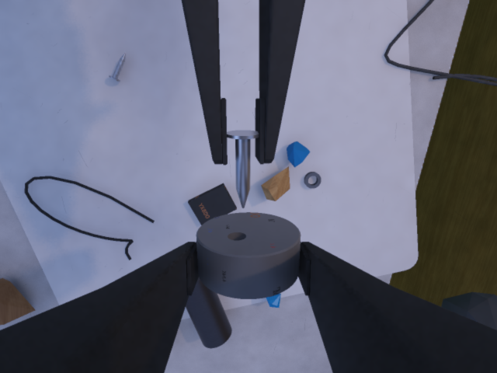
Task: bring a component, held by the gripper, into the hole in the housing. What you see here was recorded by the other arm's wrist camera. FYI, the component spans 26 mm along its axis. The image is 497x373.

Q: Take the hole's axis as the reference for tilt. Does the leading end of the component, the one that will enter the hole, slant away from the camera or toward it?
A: away
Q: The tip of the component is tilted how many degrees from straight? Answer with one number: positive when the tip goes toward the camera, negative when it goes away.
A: -4°
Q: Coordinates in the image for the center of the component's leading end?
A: [243, 208]
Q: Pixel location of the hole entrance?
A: [236, 236]
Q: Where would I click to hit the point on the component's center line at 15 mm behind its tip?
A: [243, 167]
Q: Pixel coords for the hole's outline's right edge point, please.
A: [246, 236]
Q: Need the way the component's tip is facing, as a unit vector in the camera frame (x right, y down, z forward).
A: [0.00, 0.94, 0.35]
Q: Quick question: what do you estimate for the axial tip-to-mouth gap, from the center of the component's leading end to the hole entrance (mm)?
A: 11.3
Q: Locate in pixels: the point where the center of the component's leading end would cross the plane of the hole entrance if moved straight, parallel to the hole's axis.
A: [243, 237]
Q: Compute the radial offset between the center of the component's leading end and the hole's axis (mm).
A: 2.5
